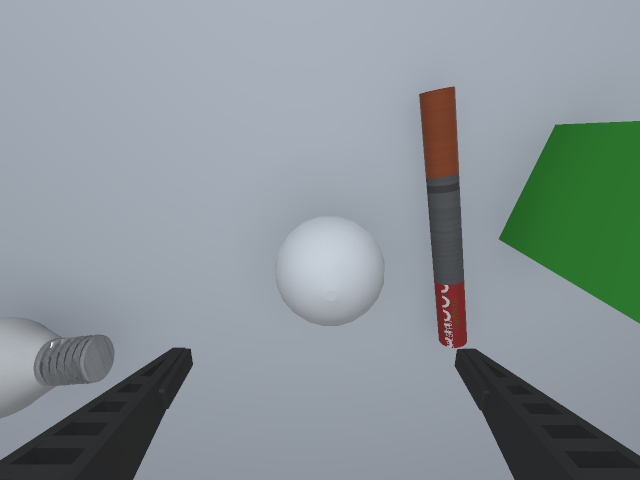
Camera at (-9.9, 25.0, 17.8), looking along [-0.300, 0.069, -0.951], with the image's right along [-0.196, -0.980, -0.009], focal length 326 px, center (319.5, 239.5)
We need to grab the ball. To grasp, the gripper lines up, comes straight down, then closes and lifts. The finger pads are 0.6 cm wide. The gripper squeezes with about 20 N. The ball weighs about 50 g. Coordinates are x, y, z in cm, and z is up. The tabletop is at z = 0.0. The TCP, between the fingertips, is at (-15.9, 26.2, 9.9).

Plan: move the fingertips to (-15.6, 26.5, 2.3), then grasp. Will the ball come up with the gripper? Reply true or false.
true

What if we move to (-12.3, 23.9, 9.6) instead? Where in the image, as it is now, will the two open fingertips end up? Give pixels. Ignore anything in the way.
(237, 222) and (530, 222)

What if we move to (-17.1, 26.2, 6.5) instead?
(231, 327) and (422, 328)

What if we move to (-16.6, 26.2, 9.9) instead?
(199, 374) and (456, 375)
